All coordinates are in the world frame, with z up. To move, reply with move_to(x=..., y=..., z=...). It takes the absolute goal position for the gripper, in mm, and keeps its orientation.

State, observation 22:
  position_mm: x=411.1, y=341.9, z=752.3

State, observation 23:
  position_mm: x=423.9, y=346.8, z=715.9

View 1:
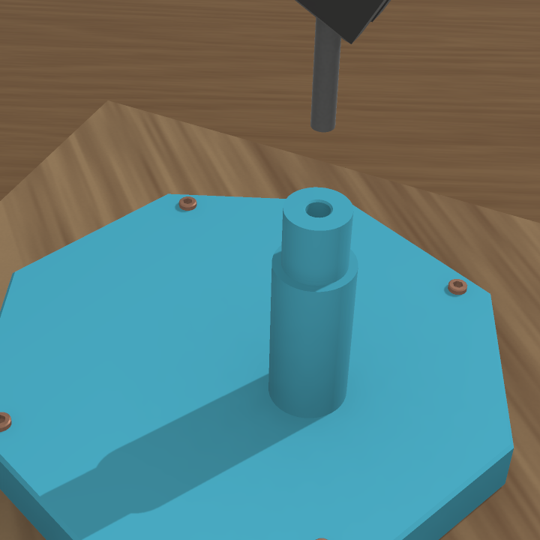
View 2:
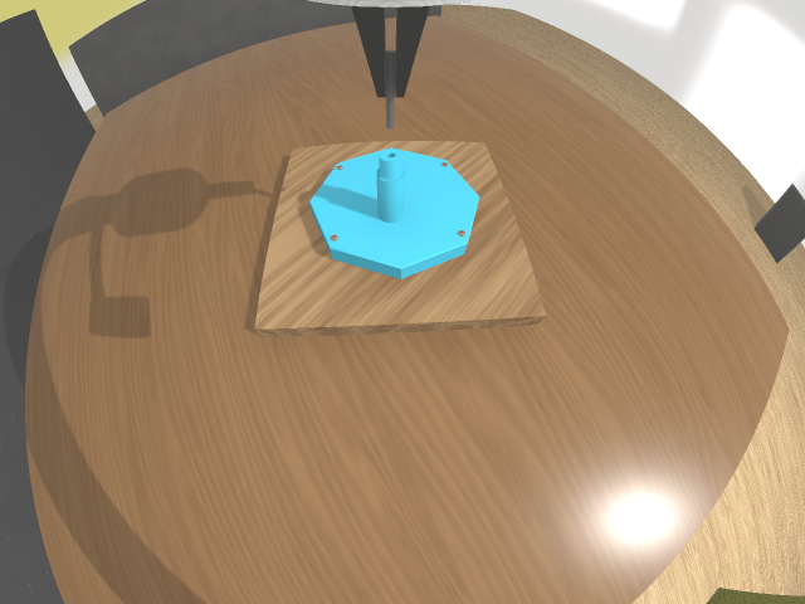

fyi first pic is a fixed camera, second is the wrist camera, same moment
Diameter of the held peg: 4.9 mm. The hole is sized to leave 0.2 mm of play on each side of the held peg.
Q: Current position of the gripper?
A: x=423.9, y=346.8, z=715.9
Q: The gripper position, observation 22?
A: x=411.1, y=341.9, z=752.3
